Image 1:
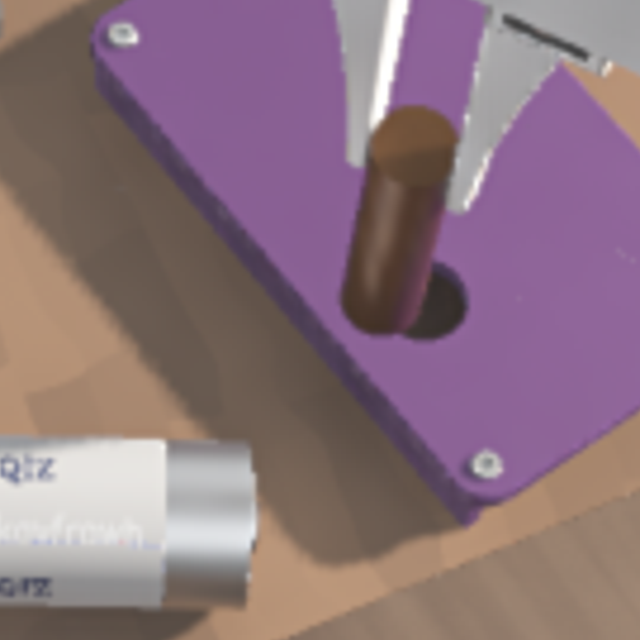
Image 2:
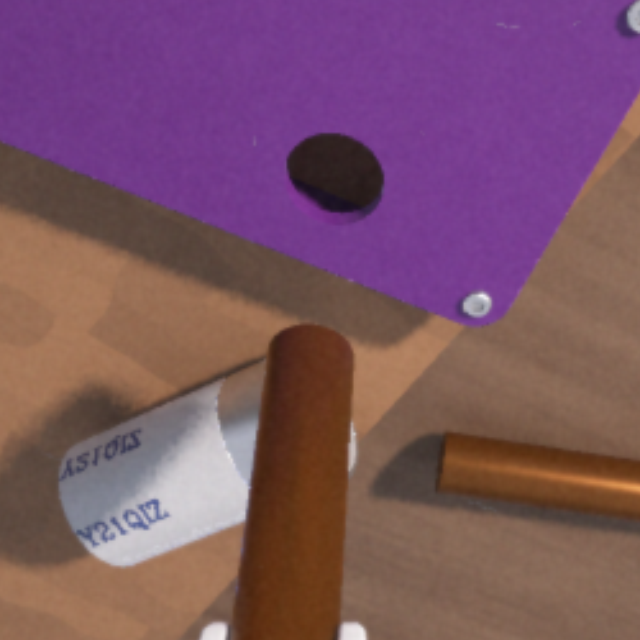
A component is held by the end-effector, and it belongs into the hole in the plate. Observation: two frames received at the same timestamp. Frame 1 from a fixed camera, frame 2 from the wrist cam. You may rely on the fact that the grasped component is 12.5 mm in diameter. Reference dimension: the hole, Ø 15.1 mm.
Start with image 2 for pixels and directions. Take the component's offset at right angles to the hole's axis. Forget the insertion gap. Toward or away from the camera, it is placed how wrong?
Too far away from the camera

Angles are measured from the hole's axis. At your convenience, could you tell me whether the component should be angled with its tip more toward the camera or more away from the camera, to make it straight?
Away

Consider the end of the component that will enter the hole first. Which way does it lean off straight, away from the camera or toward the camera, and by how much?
Toward the camera, 5.6°

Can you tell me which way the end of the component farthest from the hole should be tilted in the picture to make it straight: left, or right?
Left

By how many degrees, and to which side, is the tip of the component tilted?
3.7° to the left

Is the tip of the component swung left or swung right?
It's swung left.
